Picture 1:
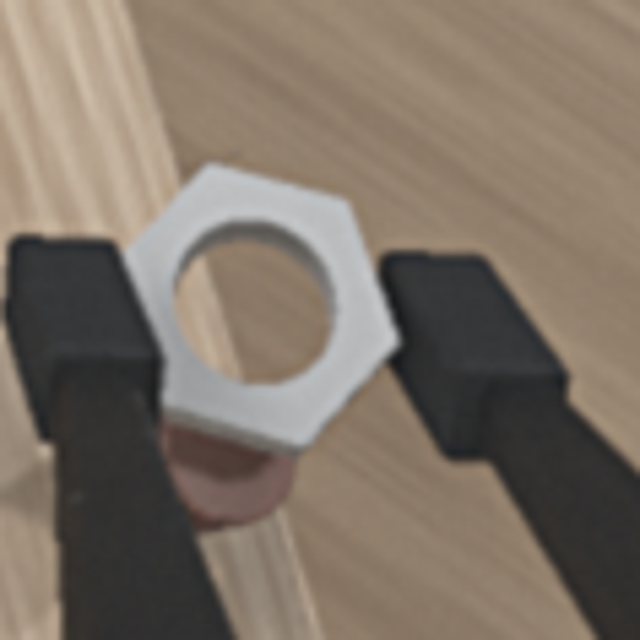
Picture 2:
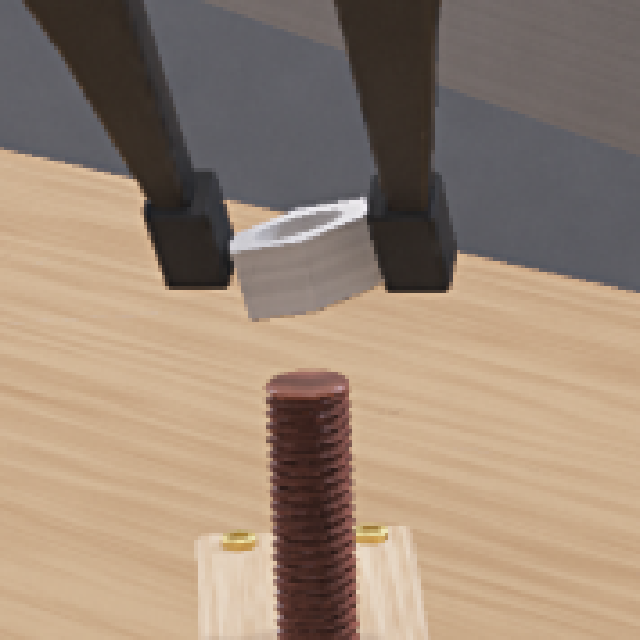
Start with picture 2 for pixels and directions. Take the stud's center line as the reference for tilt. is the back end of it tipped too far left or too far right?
left
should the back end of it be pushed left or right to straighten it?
right
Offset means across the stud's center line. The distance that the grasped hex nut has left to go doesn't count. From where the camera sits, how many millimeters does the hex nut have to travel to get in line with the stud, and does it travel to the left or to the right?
2 mm, to the left
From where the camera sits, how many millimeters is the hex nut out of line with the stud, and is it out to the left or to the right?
2 mm, to the right
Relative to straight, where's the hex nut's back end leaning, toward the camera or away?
It's leaning away from the camera.
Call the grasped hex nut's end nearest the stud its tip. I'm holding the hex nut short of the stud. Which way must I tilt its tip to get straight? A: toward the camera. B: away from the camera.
B
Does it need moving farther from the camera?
No.
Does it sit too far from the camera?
Yes.
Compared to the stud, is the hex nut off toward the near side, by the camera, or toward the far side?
Toward the far side, 8 mm.
